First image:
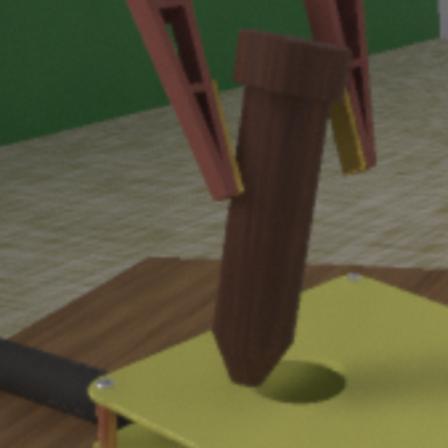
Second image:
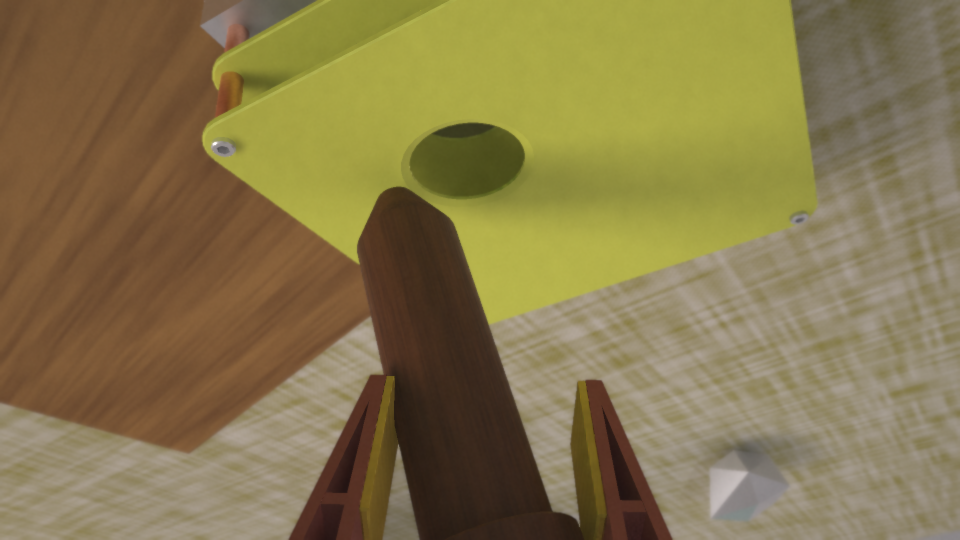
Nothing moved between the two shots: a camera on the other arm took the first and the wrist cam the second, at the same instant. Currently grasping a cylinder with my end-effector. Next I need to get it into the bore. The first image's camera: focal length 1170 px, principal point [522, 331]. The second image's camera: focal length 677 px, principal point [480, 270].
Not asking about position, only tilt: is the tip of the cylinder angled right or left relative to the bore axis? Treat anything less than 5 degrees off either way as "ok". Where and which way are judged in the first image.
Left

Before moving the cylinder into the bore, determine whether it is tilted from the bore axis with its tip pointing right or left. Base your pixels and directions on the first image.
Left

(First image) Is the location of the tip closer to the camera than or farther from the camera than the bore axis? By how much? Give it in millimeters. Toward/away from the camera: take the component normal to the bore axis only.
Closer, 10.4 mm

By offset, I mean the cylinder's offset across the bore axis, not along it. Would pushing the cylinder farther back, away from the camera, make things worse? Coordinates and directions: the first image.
No

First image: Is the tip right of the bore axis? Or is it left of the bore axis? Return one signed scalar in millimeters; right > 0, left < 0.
-14.8

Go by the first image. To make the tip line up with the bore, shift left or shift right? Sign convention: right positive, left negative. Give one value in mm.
14.8

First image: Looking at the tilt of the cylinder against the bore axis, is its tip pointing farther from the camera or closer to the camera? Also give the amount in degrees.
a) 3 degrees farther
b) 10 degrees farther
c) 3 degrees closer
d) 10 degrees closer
d

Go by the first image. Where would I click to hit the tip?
[246, 381]

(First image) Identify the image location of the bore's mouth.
[299, 378]

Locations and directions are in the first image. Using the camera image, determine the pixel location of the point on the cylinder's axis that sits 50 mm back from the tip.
[271, 206]

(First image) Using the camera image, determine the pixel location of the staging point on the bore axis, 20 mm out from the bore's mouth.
[301, 316]

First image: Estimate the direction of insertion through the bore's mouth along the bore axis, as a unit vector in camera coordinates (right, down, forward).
[-0.10, 0.90, 0.42]

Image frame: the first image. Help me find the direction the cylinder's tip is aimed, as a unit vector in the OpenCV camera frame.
[-0.19, 0.95, 0.24]

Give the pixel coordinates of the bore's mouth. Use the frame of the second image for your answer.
[467, 166]

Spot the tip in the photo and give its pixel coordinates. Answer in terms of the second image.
[395, 200]

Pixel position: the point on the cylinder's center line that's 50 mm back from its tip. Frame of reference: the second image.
[446, 384]

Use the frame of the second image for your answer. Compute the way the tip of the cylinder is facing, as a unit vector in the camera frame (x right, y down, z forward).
[-0.27, -0.76, 0.59]

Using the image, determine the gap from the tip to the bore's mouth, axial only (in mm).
4.6 mm

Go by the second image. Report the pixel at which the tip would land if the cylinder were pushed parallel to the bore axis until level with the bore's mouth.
[394, 185]

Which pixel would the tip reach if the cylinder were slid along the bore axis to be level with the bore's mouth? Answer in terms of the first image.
[246, 395]

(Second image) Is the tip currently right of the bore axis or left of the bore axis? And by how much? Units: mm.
Left, 17.4 mm

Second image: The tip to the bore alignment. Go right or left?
Right

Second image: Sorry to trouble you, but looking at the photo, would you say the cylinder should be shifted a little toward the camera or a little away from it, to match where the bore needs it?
toward
